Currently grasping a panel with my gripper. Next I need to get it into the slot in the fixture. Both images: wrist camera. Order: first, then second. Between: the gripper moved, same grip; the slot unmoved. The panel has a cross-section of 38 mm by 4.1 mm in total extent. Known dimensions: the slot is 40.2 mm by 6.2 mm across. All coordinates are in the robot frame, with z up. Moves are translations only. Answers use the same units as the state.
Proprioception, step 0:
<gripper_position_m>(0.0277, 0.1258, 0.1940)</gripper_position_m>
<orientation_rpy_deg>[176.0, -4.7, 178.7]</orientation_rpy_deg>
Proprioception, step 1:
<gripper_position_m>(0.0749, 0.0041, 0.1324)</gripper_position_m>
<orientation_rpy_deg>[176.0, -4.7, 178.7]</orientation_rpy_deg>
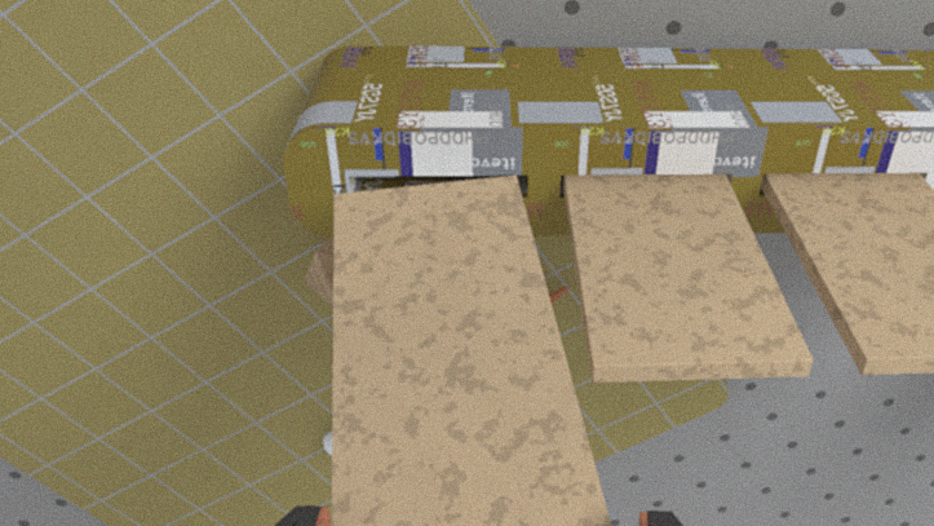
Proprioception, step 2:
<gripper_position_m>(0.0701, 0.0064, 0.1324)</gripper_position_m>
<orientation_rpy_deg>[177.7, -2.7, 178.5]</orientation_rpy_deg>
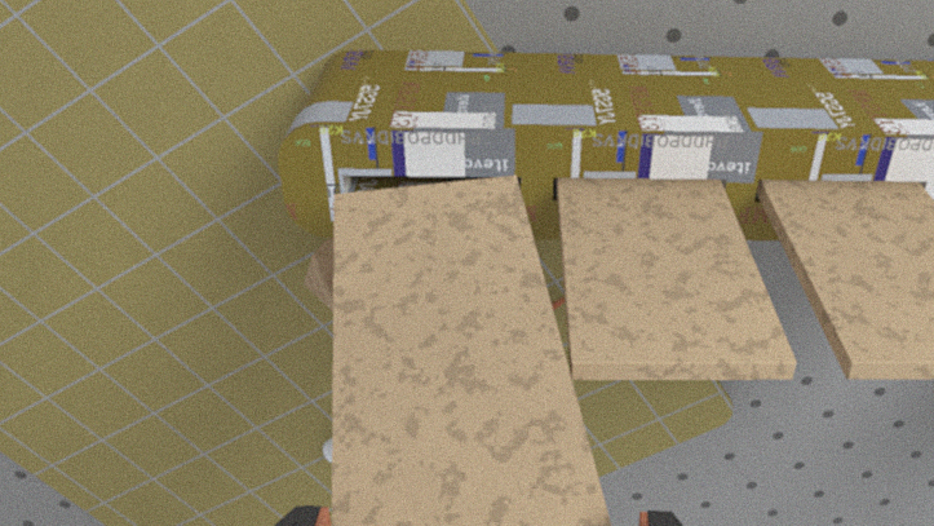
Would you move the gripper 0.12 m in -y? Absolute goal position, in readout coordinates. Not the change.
(0.0701, -0.1136, 0.1324)
